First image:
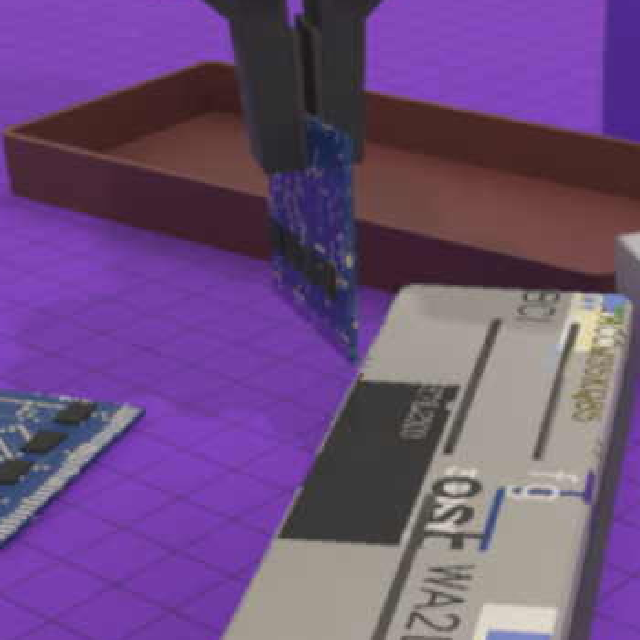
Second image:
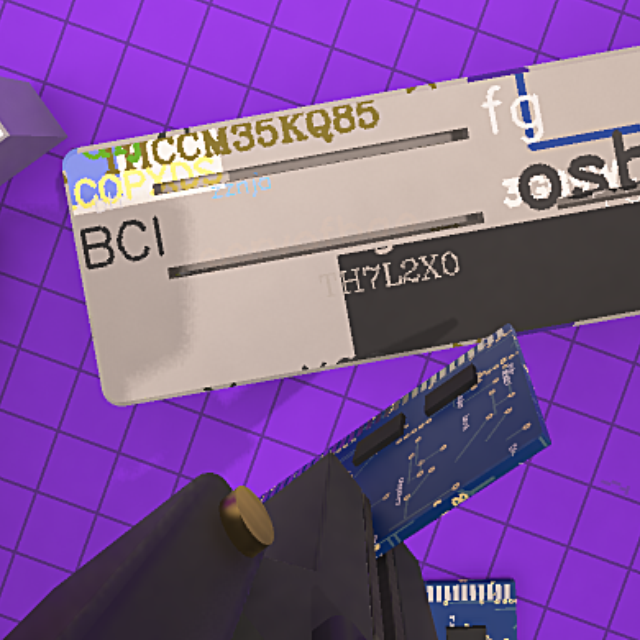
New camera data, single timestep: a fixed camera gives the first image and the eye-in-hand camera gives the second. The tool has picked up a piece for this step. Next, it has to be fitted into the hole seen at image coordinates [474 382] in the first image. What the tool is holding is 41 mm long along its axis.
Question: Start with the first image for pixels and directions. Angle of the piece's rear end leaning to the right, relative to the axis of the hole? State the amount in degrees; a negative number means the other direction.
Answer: 1.9
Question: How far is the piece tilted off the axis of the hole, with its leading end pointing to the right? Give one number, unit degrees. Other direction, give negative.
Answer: -1.9
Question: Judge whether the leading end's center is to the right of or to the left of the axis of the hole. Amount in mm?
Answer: Left, 31.0 mm
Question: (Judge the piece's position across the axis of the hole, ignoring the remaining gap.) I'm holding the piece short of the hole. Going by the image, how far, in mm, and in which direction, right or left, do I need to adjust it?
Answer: 31.0 mm, right
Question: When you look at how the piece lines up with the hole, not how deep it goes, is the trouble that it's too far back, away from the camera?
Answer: Yes
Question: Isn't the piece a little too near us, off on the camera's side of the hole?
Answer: No
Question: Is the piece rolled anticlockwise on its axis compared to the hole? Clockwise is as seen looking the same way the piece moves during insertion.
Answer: Yes
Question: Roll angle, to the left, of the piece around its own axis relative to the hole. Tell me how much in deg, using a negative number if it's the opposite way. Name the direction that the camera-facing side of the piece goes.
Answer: -27.9
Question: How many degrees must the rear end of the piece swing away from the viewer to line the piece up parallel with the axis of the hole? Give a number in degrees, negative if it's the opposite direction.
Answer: -9.7
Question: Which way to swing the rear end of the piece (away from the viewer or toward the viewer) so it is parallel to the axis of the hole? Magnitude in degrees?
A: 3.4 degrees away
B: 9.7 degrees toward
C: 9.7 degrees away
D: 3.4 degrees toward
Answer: B
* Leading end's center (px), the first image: x=312, y=325
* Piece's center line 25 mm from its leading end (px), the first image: x=307, y=196
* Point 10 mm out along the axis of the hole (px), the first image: x=472, y=335
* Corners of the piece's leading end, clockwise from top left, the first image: x=274, y=293, x=281, y=292, x=356, y=363, x=348, y=363
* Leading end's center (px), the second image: x=369, y=425
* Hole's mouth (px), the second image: x=325, y=245
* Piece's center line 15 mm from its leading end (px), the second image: x=358, y=469
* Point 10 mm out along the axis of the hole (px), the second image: x=324, y=254
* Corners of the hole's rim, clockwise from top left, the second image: x=169, y=267, x=480, y=212, x=482, y=223, x=171, y=278
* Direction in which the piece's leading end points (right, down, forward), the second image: [0.18, -0.04, 0.98]
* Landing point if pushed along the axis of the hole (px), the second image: x=366, y=400
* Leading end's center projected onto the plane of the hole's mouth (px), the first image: x=316, y=379
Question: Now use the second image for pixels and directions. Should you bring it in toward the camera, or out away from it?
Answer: In toward the camera
